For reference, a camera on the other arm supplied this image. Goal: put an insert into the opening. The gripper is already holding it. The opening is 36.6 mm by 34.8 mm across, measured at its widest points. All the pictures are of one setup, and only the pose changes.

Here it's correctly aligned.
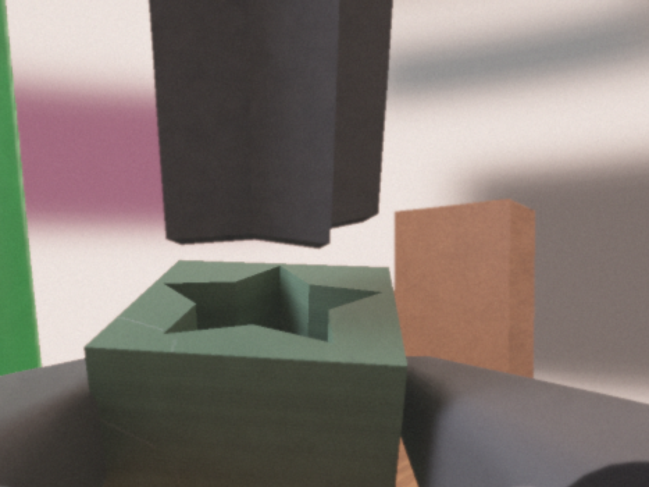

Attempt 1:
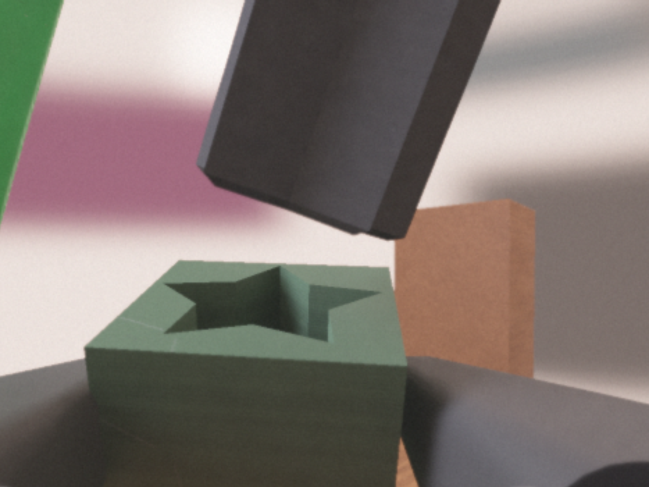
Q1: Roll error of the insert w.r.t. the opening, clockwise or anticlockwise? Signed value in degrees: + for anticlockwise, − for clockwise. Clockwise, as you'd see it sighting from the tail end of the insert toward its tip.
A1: -1

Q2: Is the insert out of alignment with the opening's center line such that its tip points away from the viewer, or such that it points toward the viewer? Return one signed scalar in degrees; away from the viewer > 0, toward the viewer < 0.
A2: -7
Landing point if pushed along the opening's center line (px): (291, 304)
